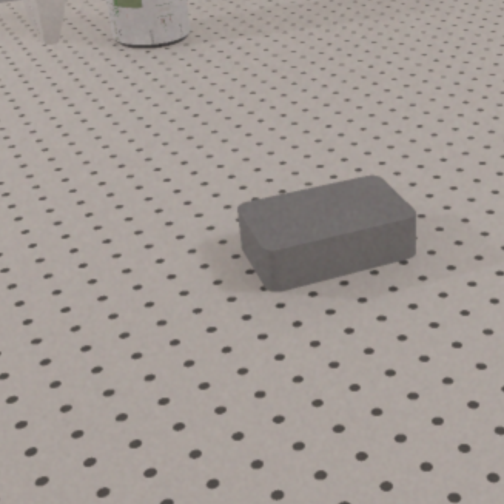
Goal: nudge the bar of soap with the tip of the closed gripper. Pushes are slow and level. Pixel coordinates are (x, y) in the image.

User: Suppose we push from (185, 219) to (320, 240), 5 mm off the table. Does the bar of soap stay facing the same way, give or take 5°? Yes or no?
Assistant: No
